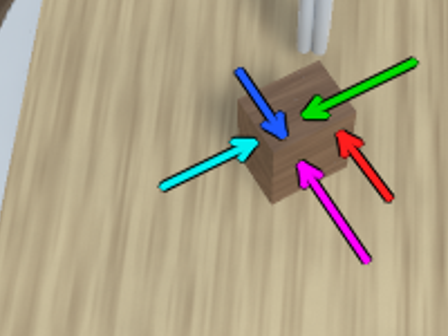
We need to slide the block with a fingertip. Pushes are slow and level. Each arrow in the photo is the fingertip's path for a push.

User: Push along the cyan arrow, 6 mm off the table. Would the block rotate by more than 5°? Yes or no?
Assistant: Yes

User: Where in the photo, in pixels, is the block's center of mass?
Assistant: (294, 134)

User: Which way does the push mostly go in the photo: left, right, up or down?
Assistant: right

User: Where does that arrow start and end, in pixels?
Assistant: From (163, 186) to (253, 142)
